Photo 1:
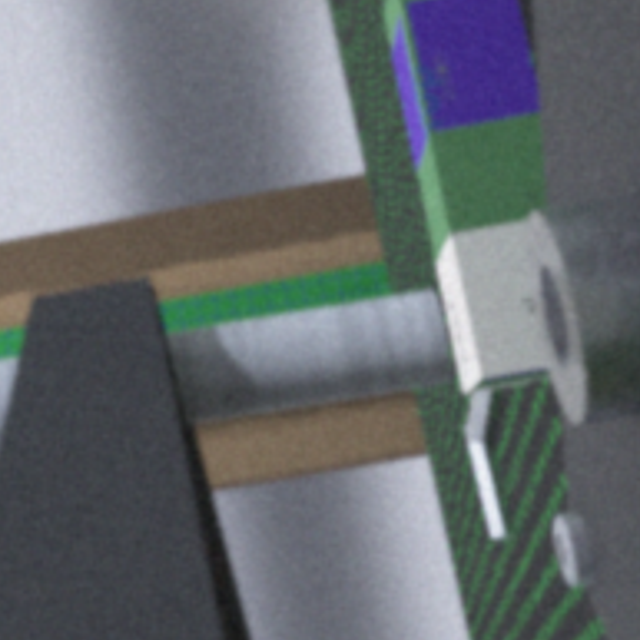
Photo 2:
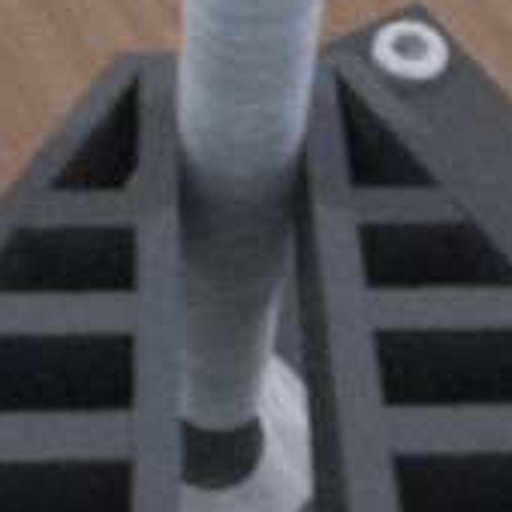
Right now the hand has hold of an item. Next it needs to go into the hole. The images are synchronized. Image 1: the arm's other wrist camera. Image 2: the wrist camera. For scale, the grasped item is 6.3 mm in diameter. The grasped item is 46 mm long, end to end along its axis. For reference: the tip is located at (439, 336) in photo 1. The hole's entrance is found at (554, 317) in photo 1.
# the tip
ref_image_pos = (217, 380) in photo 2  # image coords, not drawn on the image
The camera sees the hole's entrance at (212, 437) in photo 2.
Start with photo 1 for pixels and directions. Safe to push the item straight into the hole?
Yes. It's lined up and straight, so slide it straight in.
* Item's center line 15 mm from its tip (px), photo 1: (220, 371)
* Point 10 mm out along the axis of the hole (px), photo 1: (405, 343)
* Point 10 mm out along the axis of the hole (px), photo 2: (216, 362)
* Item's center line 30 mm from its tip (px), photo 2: (245, 74)
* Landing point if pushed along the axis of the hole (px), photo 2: (214, 437)
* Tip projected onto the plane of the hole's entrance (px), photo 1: (554, 316)
